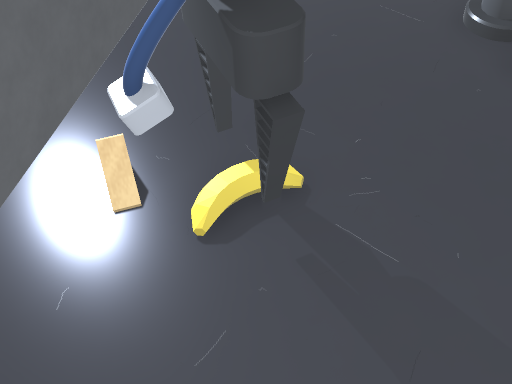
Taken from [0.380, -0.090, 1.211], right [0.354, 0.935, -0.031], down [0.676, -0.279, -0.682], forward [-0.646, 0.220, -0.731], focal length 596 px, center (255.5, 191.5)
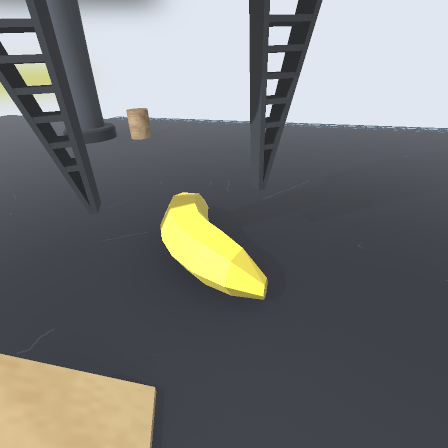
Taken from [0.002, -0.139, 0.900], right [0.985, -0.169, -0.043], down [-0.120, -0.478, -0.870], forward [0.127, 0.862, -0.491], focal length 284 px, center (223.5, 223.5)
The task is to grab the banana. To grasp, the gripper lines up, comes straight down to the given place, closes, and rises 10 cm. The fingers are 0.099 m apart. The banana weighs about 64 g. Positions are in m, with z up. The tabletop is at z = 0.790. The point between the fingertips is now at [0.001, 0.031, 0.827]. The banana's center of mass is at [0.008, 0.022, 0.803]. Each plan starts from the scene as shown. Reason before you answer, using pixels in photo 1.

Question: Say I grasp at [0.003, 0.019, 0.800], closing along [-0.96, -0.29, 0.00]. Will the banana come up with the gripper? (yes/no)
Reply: Open fingertips: [207, 158] and [268, 217]
Their height above the table: 0.010 m
Way in: clear.
The fingers overlap it by 0.019 m from their tips.
Width at the pads: 0.034 m
Once gripped, the pads press on it about 5° from head-on.
Weight: about 64 g
Center of mass: [240, 186], 0.005 m horizontally from the middle of where it's gripped
The pads can hold that.
Answer: yes

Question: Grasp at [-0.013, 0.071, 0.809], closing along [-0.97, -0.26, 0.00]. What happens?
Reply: Open fingertips: [251, 128] and [313, 183]
Their height above the table: 0.019 m
Way in: clear.
The fingers overlap it by 0.005 m from their tips.
They meet a corner or a slope.
That's too steep for friction to hold.
Answer: It slips out of the fingers as they lift.
